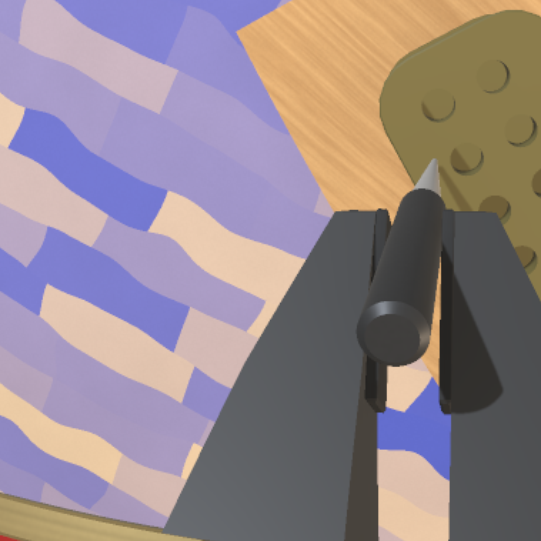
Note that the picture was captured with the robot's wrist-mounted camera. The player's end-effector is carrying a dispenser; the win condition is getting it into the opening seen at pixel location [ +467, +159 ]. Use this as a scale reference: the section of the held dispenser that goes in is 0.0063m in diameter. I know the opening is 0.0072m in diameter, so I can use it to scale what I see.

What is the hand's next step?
Swing the dispenser's rear end 5 degrees right and 3 degrees toward the top of the picture, pivoting on its tip. Shift the dispenser 7.0 mm right. Then slide it straight in.
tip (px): [434, 161]
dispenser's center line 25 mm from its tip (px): [426, 192]
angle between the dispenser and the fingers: 48 degrees
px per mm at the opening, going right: 4.7

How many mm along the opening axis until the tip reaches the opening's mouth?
Can't tell exactly when looking along the axis: about 0 to 12 mm. A look from the side would help.
